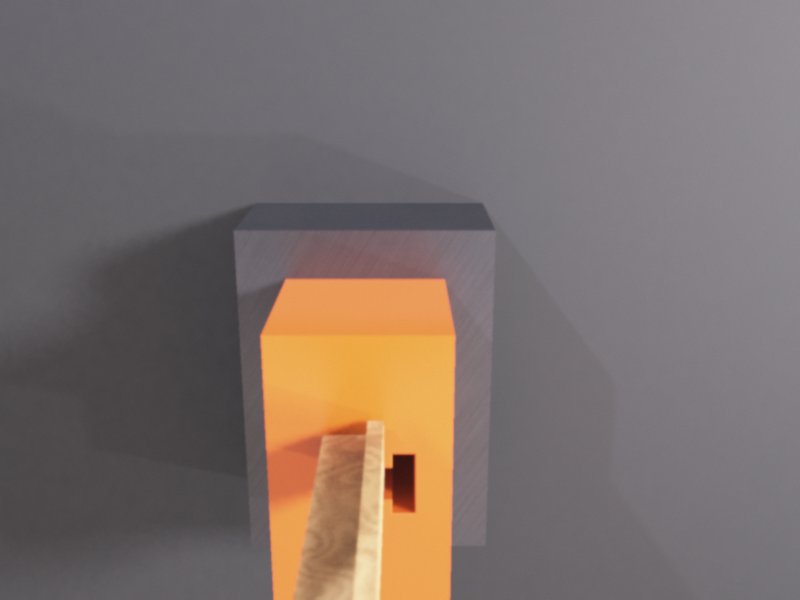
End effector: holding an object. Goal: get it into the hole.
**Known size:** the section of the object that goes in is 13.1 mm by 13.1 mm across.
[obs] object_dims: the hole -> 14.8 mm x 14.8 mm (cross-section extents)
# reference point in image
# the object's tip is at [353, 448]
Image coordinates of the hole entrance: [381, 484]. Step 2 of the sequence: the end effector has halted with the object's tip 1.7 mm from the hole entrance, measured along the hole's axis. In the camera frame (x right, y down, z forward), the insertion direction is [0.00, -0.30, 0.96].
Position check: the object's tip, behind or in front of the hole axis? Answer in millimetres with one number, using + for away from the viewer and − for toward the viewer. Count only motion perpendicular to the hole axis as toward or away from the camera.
-9
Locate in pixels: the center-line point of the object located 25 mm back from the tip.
[346, 508]
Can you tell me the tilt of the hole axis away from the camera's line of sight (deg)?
29
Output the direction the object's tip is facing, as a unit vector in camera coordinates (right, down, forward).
[0.00, -0.30, 0.95]
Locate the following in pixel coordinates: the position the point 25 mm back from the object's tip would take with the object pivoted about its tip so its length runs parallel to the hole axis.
[347, 508]
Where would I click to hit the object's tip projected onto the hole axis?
[381, 487]
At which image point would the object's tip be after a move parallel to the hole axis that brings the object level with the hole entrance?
[353, 444]
